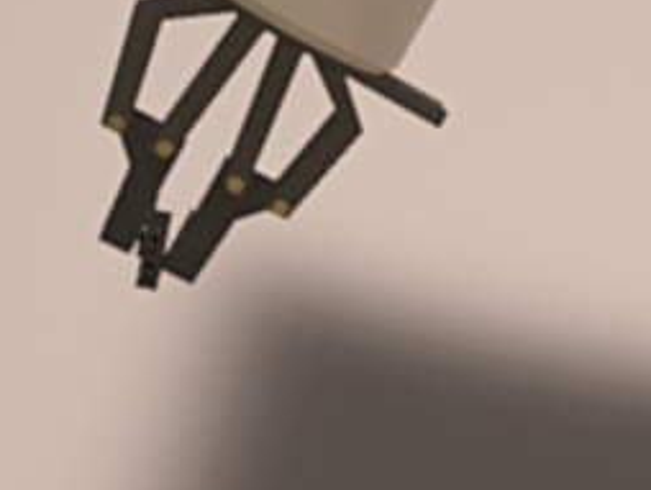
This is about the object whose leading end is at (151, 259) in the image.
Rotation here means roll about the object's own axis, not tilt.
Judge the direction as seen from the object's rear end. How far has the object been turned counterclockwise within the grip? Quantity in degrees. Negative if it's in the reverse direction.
-17
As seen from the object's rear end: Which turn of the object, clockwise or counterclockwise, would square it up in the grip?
counterclockwise
